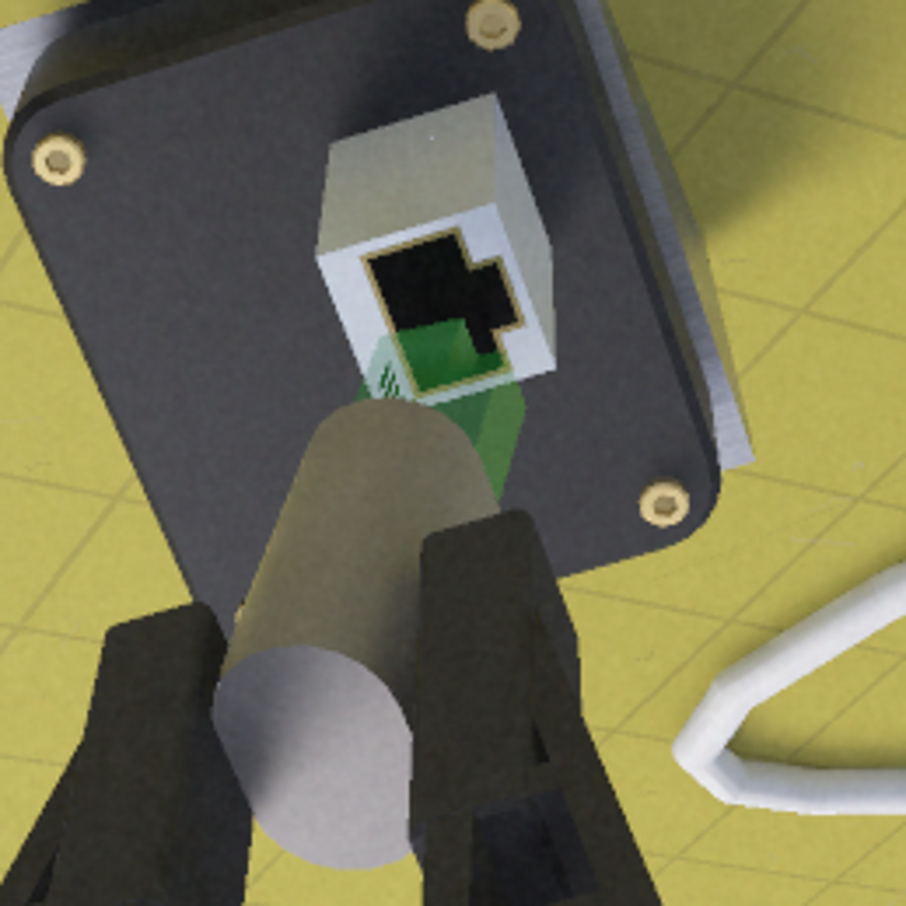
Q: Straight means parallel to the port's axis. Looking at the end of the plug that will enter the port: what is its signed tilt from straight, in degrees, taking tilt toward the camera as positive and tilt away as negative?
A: 4°

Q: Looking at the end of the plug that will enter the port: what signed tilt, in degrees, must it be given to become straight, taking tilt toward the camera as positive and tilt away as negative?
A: -4°

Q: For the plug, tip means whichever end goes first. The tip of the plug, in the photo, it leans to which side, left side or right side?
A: right

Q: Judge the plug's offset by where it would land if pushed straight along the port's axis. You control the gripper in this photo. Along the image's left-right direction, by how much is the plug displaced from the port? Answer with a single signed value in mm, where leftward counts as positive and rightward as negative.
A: -1.0 mm

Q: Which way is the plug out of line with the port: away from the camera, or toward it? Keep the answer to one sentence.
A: It is out of line away from the camera.
